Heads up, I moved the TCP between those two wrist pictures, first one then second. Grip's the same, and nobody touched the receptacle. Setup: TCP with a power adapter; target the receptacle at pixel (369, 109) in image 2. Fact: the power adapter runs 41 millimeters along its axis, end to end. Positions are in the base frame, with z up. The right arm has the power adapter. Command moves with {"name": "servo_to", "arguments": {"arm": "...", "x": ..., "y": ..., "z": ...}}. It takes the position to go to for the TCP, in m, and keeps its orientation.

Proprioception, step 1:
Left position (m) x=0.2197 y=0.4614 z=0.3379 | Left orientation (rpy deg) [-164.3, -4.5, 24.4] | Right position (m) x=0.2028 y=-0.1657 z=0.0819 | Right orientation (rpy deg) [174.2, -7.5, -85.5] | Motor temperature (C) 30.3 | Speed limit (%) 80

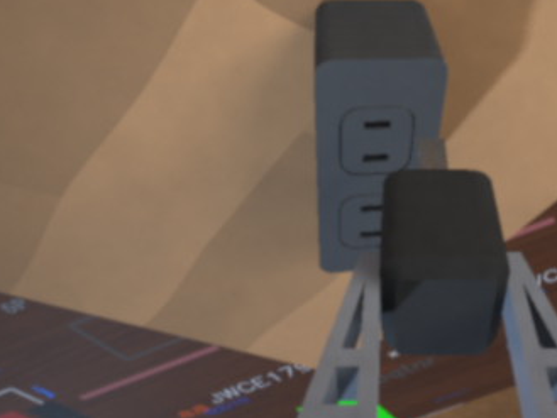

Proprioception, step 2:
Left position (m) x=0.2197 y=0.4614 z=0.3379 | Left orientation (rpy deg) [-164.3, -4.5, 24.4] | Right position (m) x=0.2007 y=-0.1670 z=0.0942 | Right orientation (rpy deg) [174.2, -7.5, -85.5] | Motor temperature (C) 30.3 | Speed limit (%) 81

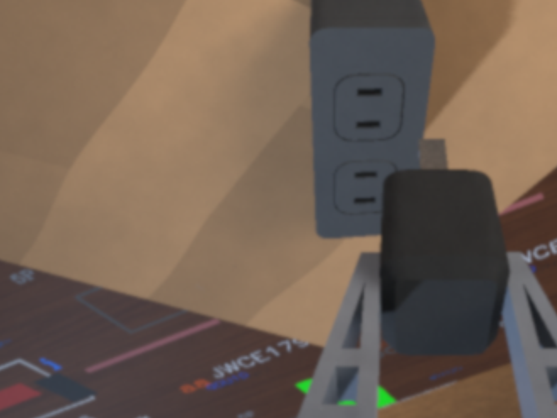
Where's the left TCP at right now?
x=0.2197 y=0.4614 z=0.3379
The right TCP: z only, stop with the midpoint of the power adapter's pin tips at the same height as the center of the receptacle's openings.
{"name": "servo_to", "arguments": {"arm": "right", "x": 0.2007, "y": -0.1670, "z": 0.0644}}
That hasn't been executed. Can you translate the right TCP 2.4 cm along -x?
{"name": "servo_to", "arguments": {"arm": "right", "x": 0.1767, "y": -0.1670, "z": 0.0942}}
